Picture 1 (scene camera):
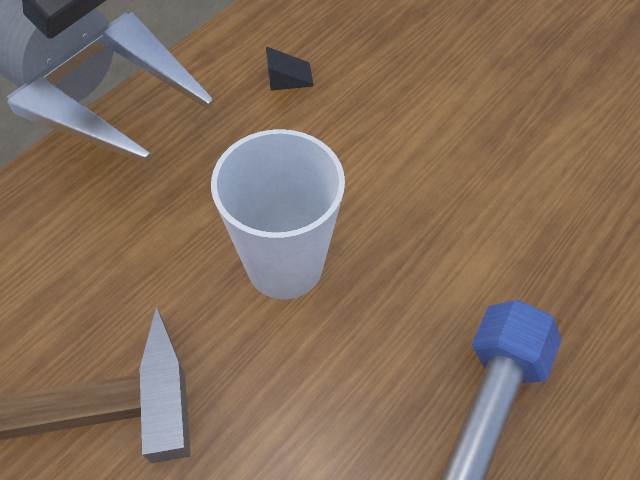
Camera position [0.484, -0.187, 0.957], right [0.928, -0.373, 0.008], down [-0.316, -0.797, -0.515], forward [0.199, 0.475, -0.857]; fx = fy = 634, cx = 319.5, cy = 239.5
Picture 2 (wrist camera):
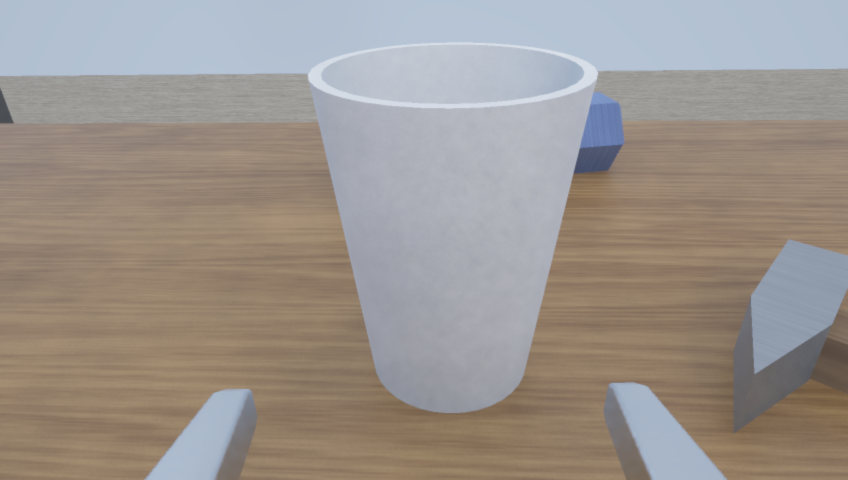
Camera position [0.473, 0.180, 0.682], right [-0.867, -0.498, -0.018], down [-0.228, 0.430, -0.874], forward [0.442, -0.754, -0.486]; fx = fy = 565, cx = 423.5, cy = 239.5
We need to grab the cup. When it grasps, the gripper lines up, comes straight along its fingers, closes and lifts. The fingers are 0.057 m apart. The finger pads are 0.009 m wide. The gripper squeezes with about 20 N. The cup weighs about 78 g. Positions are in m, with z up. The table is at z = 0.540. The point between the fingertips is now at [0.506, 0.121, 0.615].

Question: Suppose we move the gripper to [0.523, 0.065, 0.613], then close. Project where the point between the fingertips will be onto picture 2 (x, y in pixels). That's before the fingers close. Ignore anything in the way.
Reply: [482, 241]

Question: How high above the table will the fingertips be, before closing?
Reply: 0.073 m

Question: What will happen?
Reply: The fingers miss it, and close on air.

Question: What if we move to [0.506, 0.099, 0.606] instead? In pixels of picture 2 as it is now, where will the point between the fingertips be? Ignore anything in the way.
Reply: [484, 362]

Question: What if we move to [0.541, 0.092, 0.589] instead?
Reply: [367, 354]

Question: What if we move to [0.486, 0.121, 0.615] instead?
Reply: [549, 450]

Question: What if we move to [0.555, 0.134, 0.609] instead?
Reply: [171, 377]
